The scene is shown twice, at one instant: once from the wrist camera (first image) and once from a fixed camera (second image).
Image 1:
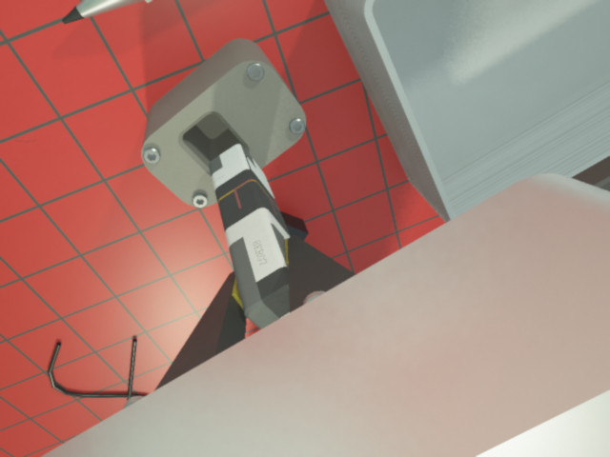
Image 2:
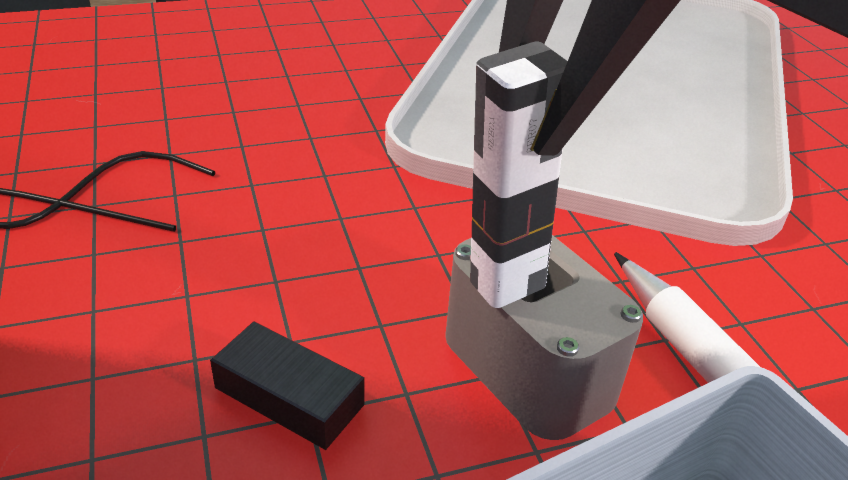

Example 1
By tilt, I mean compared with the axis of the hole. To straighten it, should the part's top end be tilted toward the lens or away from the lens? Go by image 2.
Away from the lens, 4 degrees.
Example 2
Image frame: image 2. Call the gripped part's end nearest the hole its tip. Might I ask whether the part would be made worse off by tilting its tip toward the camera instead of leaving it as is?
No
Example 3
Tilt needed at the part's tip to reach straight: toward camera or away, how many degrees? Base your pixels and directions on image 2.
Toward, 4°
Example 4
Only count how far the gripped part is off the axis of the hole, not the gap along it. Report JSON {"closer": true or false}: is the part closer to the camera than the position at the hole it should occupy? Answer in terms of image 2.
{"closer": true}
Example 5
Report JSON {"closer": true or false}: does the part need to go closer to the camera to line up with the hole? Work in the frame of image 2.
{"closer": false}
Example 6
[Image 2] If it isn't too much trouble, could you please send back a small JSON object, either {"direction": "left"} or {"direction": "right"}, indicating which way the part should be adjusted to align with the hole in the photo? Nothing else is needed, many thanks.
{"direction": "right"}
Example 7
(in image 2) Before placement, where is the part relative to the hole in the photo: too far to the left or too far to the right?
It's too far to the left.
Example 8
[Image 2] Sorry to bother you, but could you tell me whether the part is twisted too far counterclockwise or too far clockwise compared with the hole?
Clockwise
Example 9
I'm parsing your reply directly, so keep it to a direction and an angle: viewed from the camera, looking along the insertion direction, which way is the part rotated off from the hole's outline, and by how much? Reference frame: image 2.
clockwise 5°
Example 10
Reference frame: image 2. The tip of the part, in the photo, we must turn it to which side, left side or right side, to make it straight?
left
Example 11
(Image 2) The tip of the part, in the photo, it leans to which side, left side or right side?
right
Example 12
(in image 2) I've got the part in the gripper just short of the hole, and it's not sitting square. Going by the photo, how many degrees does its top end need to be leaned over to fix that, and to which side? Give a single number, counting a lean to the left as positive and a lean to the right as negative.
-3°
